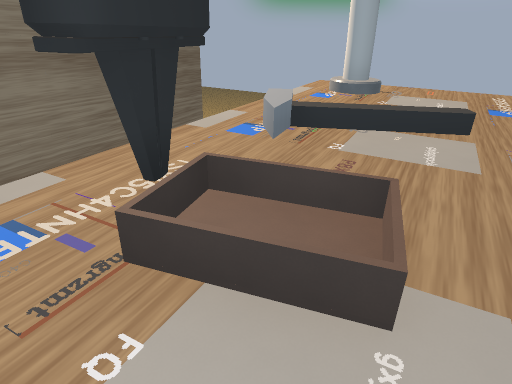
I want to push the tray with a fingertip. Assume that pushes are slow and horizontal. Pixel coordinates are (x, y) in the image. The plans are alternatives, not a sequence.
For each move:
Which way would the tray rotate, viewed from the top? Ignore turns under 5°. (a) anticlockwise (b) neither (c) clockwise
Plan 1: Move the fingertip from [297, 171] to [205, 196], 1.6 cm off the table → a
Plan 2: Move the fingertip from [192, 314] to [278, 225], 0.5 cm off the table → b
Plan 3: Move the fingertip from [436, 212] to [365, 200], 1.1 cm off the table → a
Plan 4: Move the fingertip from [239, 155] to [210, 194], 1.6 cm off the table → a
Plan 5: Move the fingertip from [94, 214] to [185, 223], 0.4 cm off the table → b
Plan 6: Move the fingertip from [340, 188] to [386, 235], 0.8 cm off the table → c
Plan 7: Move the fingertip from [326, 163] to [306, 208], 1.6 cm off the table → c
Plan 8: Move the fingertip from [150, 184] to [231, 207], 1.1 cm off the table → b
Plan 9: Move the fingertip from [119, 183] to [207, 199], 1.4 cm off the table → b
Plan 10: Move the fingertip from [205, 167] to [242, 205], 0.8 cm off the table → a
